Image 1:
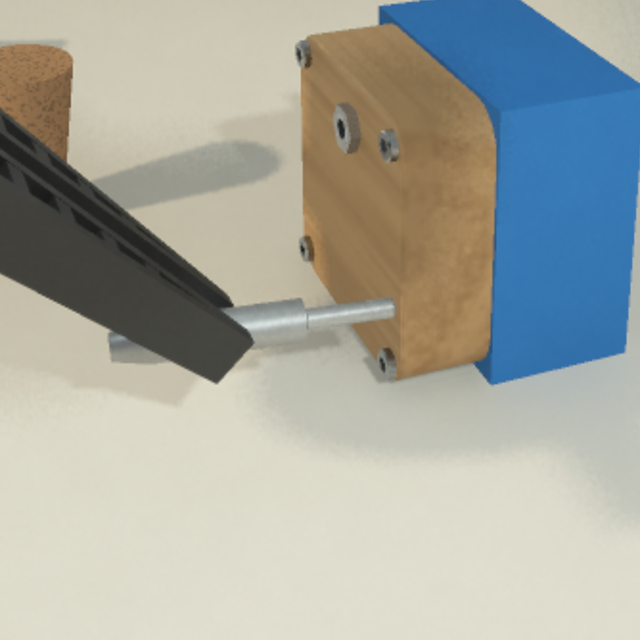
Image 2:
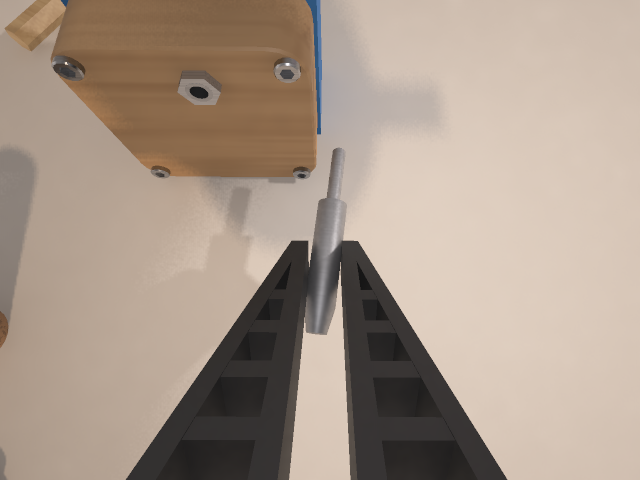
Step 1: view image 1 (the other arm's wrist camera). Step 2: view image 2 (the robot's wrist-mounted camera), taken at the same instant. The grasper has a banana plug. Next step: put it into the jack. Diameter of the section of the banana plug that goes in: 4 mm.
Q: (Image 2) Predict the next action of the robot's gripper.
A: Swing the banana plug's rear end 6 degrees to the right, pivoting on its leading end. Shift the banana plug 38.7 mm to the left and 15.8 mm toward the viewer. Then push it straight in.

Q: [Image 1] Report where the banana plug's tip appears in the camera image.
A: [393, 306]

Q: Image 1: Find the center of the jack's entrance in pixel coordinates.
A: [341, 129]

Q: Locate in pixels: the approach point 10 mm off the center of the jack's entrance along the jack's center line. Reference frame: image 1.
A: [296, 136]

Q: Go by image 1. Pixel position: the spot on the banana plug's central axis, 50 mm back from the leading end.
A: [133, 343]

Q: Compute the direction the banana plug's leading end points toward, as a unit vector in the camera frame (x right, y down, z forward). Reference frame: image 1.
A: [0.96, -0.09, 0.26]

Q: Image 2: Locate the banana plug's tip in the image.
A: [339, 150]

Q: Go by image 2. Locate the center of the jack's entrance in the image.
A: [199, 92]

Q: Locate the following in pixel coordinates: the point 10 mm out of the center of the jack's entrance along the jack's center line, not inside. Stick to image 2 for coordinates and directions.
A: [194, 126]

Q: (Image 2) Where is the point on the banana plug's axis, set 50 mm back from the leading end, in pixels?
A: [318, 316]

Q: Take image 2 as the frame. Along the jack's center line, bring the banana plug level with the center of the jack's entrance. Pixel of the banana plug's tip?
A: [339, 143]

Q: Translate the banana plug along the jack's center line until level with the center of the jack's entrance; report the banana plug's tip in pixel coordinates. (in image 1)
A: [405, 304]

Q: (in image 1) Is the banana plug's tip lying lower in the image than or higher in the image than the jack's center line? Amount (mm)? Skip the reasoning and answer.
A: lower, 36.9 mm
